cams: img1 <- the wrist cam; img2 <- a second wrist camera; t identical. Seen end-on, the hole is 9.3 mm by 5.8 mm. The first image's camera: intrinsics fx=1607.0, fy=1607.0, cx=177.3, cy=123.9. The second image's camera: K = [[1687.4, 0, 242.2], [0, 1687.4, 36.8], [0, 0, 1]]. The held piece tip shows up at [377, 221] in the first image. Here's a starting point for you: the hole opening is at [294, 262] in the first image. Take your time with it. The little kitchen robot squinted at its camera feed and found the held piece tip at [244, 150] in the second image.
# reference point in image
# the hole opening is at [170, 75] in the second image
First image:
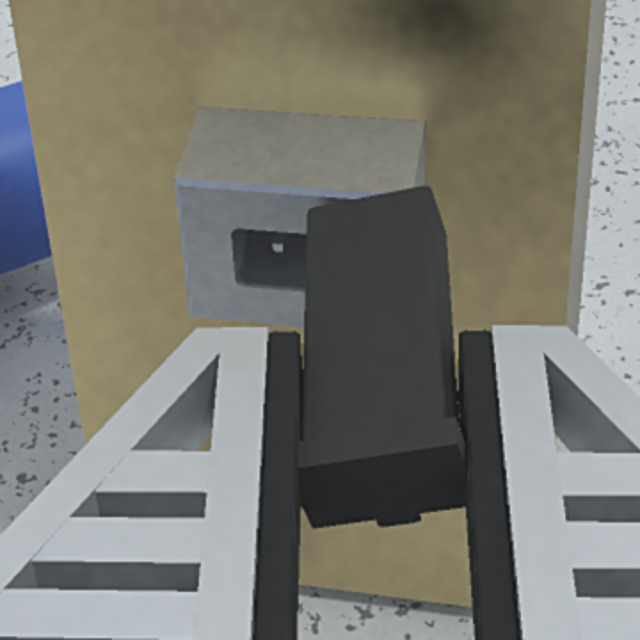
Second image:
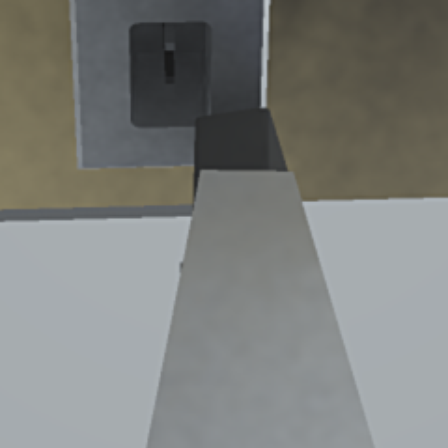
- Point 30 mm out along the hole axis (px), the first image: [211, 591]
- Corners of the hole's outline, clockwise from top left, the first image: [230, 227], [355, 237], [357, 296], [235, 286]
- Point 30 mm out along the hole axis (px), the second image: [185, 388]
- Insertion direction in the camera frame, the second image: [-0.06, -0.57, 0.82]
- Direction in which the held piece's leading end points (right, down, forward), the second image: [0.00, -0.68, 0.73]
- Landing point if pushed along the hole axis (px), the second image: [243, 143]
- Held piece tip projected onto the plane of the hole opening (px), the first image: [378, 213]

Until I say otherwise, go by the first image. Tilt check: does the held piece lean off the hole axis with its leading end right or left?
Left

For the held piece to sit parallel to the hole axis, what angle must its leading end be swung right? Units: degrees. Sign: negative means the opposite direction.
+8.4

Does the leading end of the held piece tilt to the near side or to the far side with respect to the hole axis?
Near side

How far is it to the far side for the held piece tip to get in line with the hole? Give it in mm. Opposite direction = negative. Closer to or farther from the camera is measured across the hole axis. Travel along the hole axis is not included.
+6

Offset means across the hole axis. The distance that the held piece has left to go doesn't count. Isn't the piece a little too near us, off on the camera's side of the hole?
Yes

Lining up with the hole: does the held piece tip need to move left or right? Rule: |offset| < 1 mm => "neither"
Left

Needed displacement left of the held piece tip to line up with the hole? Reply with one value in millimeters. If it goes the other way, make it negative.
+5

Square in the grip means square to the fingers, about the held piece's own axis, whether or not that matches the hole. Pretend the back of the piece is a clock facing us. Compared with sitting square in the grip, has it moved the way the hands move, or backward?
It has moved backward, 13.9°.

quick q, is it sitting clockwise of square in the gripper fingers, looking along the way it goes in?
no

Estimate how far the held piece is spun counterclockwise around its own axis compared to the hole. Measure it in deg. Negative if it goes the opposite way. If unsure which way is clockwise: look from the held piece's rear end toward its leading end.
+13.9

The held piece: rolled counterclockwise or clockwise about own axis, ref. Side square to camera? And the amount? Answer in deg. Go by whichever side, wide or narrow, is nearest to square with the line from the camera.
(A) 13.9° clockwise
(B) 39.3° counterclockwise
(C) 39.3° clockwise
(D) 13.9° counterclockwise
D
